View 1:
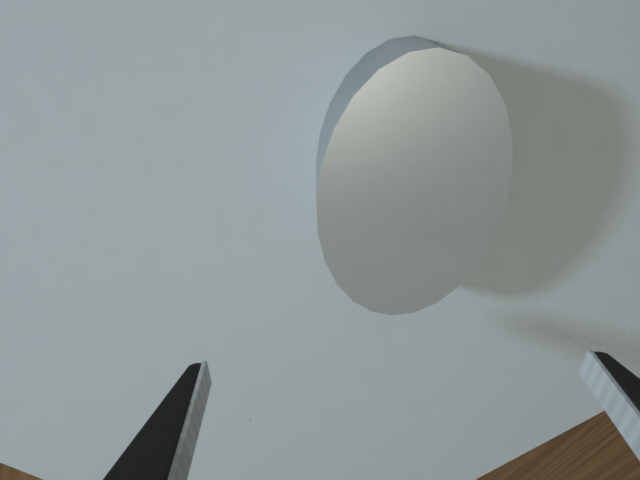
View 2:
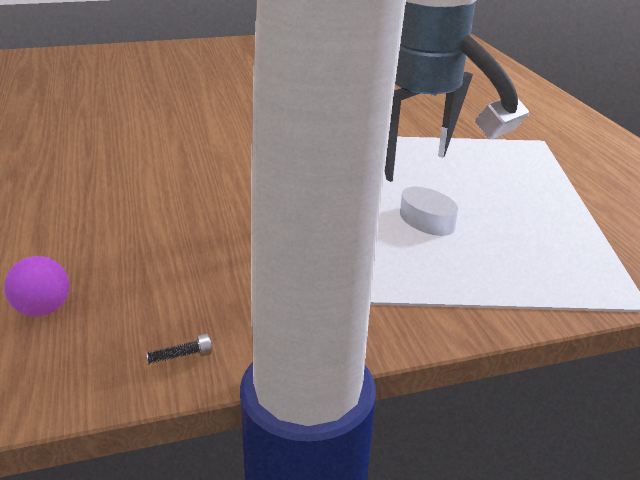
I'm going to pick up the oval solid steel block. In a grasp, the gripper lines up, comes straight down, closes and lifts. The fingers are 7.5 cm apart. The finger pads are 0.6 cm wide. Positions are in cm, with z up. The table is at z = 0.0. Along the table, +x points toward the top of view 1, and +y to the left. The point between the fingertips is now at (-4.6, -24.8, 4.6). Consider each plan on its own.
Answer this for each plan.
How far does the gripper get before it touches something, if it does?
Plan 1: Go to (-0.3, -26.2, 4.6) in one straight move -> All the way
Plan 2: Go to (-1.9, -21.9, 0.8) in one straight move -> About 3.4 cm
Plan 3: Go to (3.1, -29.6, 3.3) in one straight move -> All the way
